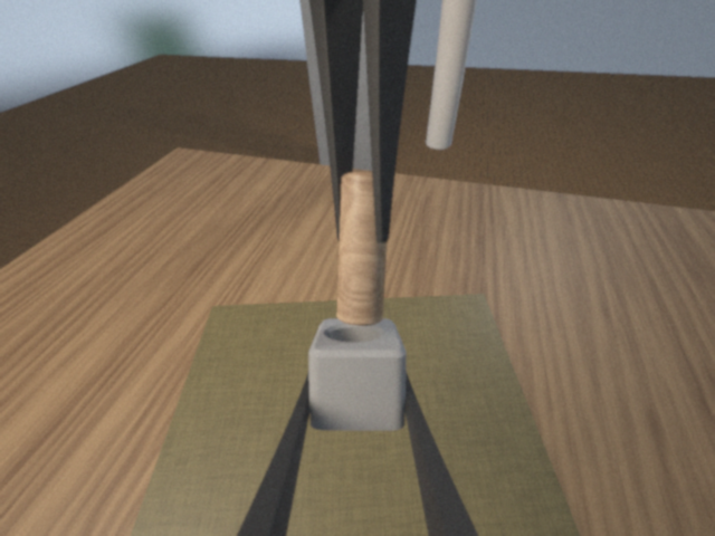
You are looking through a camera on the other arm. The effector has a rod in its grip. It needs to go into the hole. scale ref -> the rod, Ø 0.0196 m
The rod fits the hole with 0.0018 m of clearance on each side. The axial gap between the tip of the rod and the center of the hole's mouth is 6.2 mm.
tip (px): [360, 319]
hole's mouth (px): [353, 331]
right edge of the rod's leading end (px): [380, 320]
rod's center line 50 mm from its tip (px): [365, 199]
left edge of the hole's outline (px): [327, 331]
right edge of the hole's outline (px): [380, 331]
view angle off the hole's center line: 72 degrees
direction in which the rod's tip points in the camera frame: [-0.04, 0.99, 0.13]
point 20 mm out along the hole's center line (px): [353, 286]
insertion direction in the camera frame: [0.00, 0.99, 0.11]
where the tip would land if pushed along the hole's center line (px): [359, 333]
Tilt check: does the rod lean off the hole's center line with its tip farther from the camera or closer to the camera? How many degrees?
farther, 1 degree
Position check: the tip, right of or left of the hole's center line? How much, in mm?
right, 2.6 mm
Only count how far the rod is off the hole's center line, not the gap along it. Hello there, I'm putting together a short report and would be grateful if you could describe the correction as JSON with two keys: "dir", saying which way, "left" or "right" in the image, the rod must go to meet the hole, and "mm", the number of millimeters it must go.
{"dir": "left", "mm": 2.6}
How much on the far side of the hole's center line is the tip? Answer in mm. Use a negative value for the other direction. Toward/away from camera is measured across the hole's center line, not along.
-2.9
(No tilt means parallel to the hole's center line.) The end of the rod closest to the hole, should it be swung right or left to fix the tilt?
It should be swung right.
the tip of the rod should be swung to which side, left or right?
right
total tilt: 3 degrees
